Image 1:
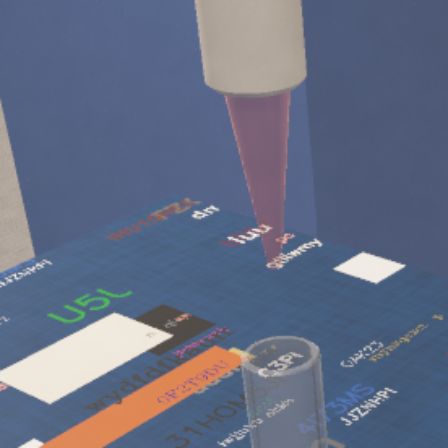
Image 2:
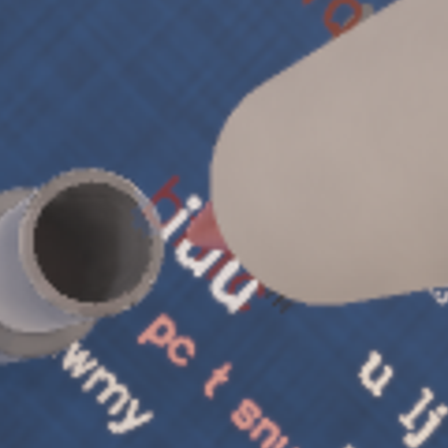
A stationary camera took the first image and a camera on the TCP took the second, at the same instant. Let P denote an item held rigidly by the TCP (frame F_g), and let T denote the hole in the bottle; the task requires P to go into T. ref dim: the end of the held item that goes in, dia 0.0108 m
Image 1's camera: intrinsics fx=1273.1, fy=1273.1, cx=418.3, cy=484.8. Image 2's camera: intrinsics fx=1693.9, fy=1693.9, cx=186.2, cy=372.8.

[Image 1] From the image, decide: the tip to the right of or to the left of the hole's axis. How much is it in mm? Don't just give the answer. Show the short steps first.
Tip at (274, 266), hole at (280, 353)
Gap along the axis ≈ 13.6 mm
Pushed straight in, it lands at (282, 336)
Its miss has a component of 3.5 px to the right
Scale that way ≈ 5.7 px/mm
Offset = 3.5 / 5.7 = 0.6 mm
Answer: 0.6 mm right
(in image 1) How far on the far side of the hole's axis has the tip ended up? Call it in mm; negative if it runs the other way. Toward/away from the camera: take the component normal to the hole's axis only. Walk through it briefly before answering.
Image 1: tip at (274, 266), hole at (280, 353)
Image 2: tip at (198, 234), hole at (93, 242)
Let g be the gap along the axis, d the offset away from image 1's camera, and s the offset to the right in image 1
s ≈ 0.6 mm
In image 1 it looks 15.0 mm out along the axis: 0.87 g + 0.49 d = 15.0
In image 2 it looks 8.4 mm out along the axis: 0.23 g + 0.89 d - 0.4 s = 8.4
Solving: g = 13.8 mm, d = 6.1 mm
Answer: +6.1
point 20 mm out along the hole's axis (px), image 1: (269, 248)
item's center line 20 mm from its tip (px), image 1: (263, 154)
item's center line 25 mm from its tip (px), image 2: (288, 199)
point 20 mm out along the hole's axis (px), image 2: (143, 219)
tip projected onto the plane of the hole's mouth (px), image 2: (159, 248)
